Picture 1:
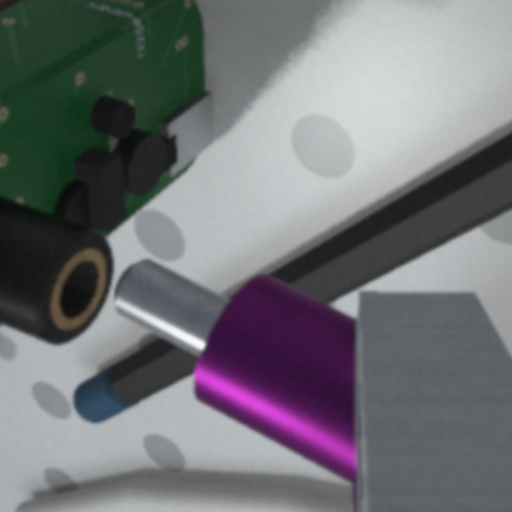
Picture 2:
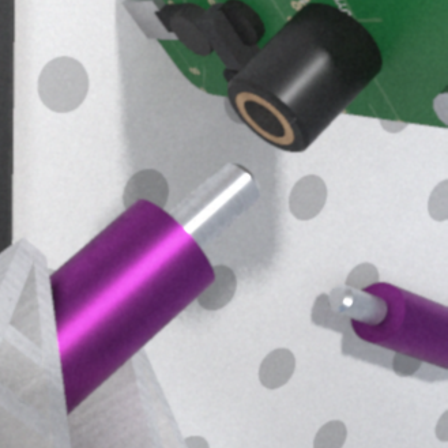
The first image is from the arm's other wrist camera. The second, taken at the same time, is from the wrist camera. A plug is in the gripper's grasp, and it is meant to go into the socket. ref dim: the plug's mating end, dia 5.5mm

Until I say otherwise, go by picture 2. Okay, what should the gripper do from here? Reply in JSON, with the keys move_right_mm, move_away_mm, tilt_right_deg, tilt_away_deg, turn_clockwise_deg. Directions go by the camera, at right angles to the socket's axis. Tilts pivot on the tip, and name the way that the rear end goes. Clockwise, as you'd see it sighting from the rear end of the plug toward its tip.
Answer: {"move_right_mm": -3.0, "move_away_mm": -1.5, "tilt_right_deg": 5, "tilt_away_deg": 5, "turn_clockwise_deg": 0}
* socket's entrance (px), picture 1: (79, 289)
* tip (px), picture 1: (127, 283)
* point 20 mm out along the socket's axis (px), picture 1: (273, 364)
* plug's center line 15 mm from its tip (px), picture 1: (275, 359)
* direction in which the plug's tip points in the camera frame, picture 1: [-0.88, -0.43, 0.23]
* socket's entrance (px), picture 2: (264, 118)
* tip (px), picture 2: (246, 177)
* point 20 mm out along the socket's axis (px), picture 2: (138, 249)
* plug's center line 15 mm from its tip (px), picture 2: (146, 265)
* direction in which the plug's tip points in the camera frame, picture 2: [0.75, -0.64, 0.14]
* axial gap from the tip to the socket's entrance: 5.8 mm
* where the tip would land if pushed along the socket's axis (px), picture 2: (281, 140)
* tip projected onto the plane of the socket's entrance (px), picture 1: (73, 262)
